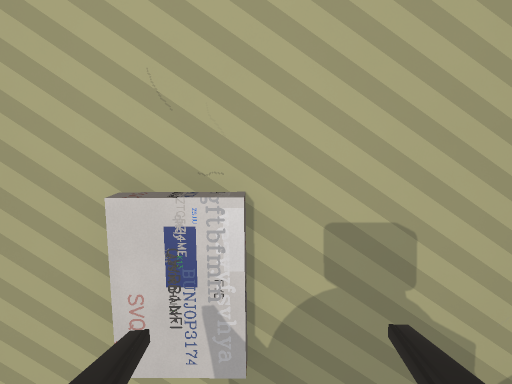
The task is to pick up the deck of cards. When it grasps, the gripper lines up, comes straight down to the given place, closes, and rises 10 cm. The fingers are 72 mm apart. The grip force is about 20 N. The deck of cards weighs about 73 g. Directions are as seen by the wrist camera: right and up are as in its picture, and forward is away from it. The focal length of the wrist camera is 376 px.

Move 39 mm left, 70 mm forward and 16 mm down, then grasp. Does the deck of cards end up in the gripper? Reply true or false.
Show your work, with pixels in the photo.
Open fingertips: [111, 314] and [257, 311]
Their height above the table: 6 mm
Way in: clear.
The fingers overlap it by 11 mm from their tips.
Width at the pads: 60 mm
Once gripped, the pads press on it head-on.
Weight: about 73 g
Center of mass: [181, 283], 16 mm horizontally from the middle of where it's gripped
The pads can hold that.
Answer: true
